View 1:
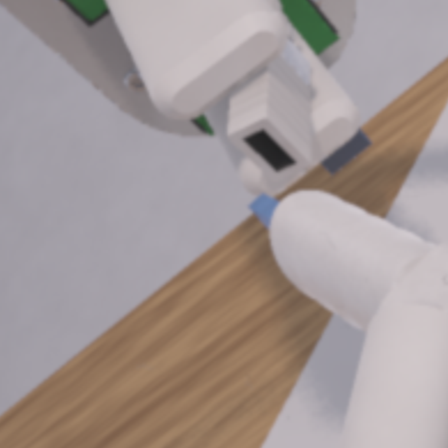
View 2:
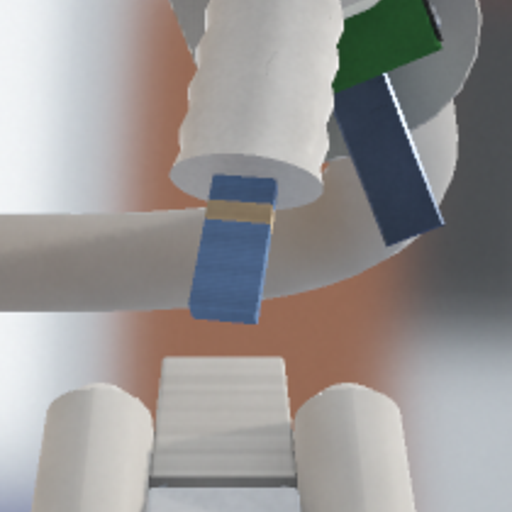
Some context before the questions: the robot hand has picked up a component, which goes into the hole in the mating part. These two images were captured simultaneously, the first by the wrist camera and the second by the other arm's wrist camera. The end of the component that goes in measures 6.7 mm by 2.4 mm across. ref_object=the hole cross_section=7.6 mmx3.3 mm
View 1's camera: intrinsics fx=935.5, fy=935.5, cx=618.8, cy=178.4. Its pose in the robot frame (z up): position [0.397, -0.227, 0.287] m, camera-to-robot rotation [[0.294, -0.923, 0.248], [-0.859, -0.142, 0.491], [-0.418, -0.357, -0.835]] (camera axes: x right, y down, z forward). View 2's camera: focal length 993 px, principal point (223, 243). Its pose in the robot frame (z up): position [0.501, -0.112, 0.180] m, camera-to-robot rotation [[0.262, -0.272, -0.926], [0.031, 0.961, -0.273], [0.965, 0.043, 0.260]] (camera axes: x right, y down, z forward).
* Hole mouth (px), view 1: (270, 151)
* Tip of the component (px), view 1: (270, 217)
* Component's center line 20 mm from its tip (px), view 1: (344, 259)
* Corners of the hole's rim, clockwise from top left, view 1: (241, 138), (263, 128), (297, 162), (276, 172)
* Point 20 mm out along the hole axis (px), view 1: (266, 263)
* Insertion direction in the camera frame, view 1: [-0.23, -0.70, 0.68]
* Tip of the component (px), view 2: (222, 316)
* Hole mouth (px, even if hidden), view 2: (223, 388)
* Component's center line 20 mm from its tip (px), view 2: (251, 148)
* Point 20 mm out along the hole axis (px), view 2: (223, 286)
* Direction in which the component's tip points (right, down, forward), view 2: [-0.15, 0.87, -0.48]
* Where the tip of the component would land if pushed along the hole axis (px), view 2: (222, 384)
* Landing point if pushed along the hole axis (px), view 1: (272, 150)

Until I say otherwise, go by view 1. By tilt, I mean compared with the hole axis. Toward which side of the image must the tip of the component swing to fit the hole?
Right

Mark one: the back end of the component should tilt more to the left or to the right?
left

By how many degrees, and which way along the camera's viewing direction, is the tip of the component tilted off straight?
32° away from the camera

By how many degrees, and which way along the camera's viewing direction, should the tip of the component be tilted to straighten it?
32° toward the camera

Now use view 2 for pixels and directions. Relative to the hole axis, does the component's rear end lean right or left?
Right

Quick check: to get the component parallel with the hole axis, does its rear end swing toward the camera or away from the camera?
Away

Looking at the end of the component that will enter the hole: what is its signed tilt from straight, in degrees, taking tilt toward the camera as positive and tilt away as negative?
-38°
